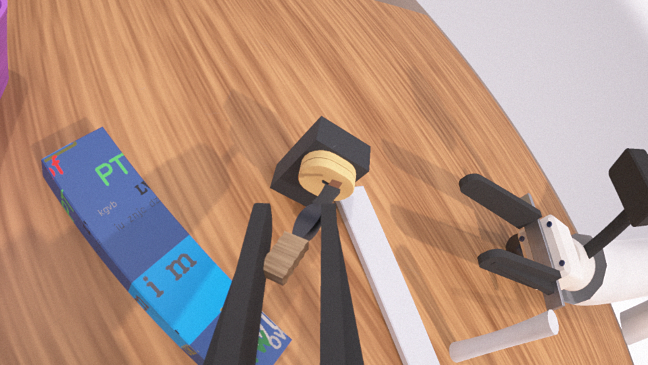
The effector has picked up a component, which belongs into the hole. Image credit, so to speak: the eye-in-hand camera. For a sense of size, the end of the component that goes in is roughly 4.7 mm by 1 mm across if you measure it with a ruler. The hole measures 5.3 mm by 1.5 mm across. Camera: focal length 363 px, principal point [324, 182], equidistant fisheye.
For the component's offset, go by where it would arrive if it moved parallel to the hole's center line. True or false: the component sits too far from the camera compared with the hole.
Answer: False

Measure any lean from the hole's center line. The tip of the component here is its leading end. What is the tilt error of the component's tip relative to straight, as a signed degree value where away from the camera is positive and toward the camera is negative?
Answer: +6°

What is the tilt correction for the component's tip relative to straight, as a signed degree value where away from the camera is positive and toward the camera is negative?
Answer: -6°

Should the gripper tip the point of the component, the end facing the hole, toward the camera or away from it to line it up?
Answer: Toward the camera

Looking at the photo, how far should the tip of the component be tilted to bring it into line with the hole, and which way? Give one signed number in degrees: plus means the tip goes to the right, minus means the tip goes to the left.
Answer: -19°

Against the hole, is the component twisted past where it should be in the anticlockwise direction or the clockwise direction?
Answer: anticlockwise

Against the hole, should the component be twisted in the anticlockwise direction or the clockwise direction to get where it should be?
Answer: clockwise

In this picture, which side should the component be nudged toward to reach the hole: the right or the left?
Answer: It should be nudged toward the left.
